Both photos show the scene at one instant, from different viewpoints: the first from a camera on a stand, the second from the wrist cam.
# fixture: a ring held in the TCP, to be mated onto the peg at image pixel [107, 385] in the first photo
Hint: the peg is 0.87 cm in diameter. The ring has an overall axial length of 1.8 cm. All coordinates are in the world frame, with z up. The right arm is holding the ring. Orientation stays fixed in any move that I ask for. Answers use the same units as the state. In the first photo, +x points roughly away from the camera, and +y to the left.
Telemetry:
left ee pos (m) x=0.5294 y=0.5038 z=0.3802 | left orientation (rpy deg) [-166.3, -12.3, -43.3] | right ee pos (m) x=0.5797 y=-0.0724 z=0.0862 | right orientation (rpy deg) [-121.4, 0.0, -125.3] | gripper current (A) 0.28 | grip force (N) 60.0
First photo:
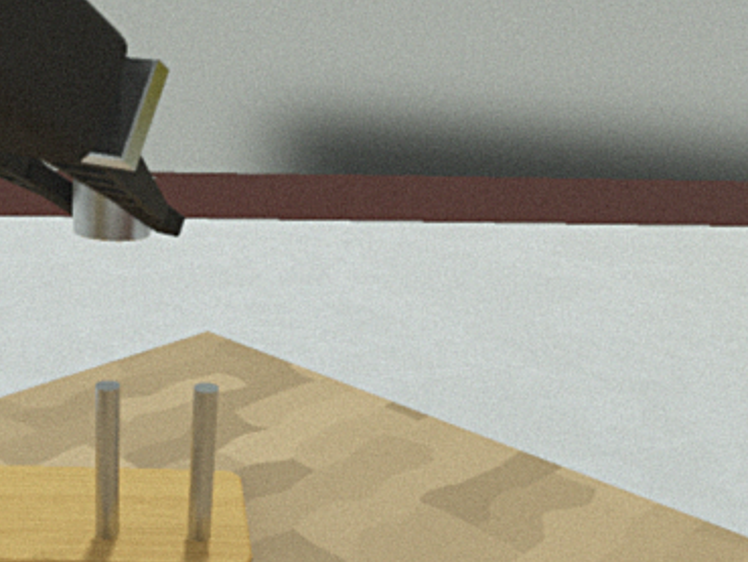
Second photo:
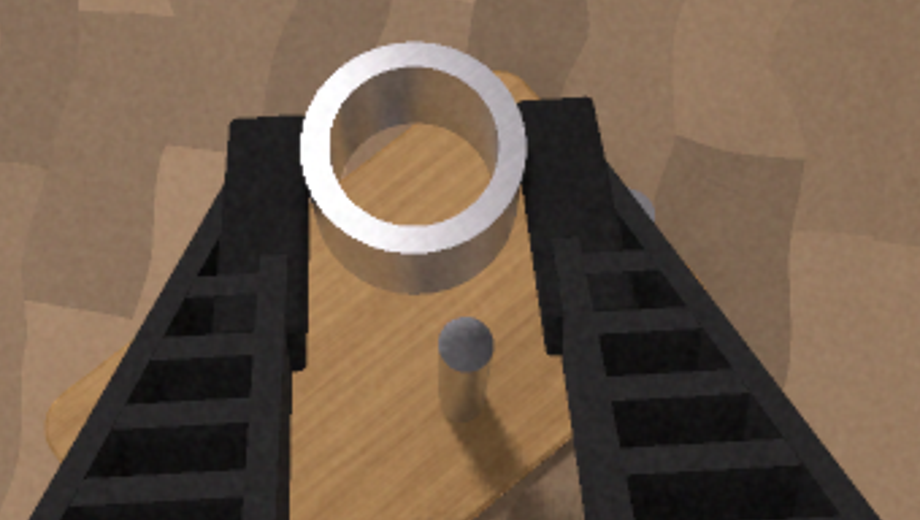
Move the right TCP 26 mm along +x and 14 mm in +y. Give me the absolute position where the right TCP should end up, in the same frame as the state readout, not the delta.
x=0.6057 y=-0.0584 z=0.0862
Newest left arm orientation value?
[-166.3, -12.3, -43.3]
